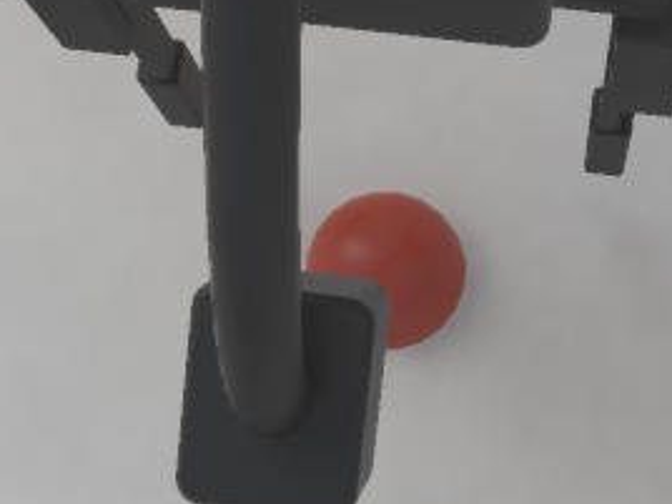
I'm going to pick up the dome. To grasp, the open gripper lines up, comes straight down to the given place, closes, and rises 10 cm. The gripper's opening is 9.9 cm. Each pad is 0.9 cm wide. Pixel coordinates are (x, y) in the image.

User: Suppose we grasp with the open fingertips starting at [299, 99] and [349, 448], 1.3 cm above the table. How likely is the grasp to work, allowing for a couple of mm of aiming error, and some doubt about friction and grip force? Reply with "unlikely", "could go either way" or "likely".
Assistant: unlikely
